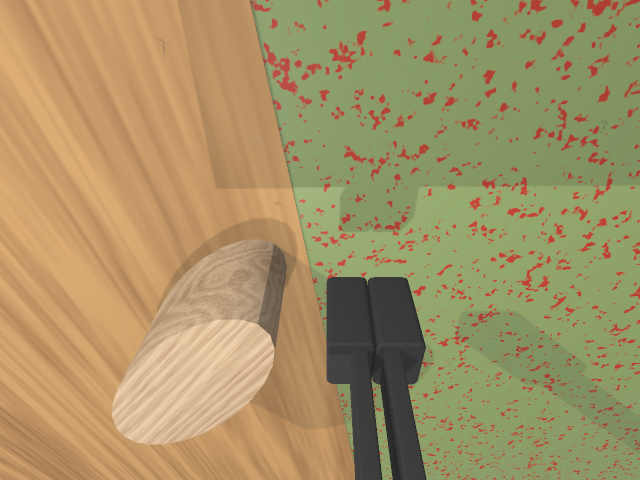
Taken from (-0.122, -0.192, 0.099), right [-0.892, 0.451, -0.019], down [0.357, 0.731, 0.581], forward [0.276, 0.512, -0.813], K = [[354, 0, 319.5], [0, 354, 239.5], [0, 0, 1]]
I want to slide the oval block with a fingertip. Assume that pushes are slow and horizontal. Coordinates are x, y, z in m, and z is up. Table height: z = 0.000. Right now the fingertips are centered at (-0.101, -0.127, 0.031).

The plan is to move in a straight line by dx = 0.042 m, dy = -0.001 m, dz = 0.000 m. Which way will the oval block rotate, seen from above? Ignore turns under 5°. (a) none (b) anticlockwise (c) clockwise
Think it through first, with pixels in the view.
The push goes from (365, 296) to (234, 338).
In the view, it goes mostly left.
The center of mass is at (202, 346). Projected to the push's height, it's at (191, 377).
The push's line passes above the center of mass.
Pushing left, above the center of mass, turns it counterclockwise.
Answer: b

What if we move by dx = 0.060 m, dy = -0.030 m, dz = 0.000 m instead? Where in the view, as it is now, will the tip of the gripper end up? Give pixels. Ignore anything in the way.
(120, 293)

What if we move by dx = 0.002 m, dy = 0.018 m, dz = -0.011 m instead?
(377, 310)
